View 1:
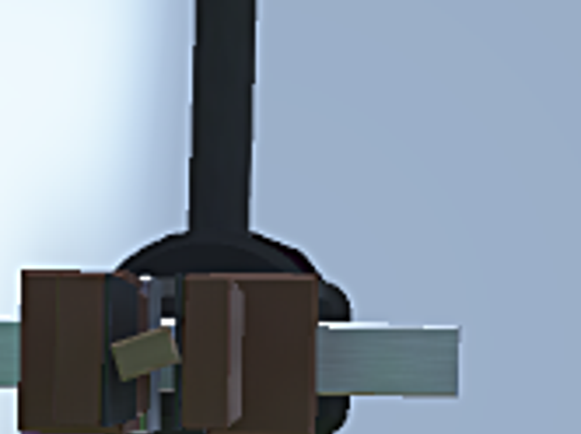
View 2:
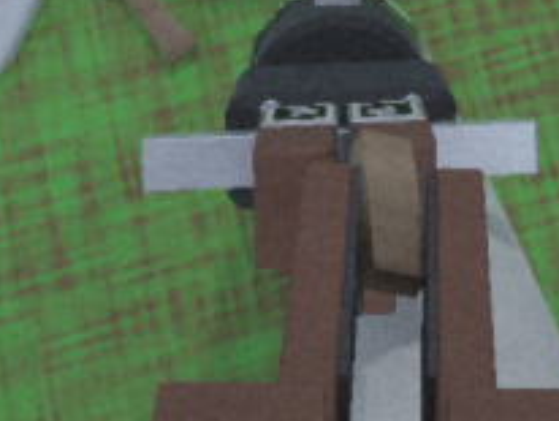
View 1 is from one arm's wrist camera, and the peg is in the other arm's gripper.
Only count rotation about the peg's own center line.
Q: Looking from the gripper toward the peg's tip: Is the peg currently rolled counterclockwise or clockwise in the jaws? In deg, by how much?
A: 20 deg clockwise

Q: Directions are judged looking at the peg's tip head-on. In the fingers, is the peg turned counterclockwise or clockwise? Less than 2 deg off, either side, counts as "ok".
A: counterclockwise

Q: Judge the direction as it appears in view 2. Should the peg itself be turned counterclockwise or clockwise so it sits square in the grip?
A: counterclockwise
